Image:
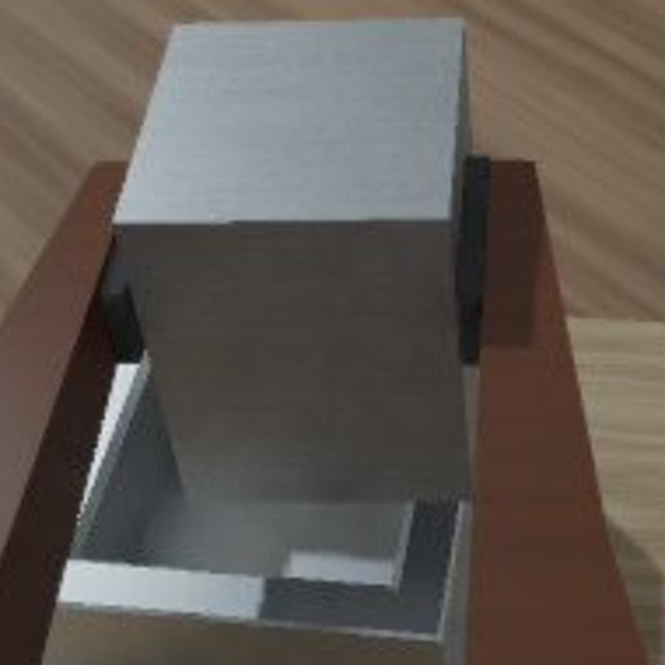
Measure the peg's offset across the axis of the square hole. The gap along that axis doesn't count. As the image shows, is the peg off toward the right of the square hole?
Yes
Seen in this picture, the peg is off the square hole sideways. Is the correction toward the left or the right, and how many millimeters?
Toward the left, 8.5 mm
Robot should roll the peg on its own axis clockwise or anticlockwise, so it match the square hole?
clockwise
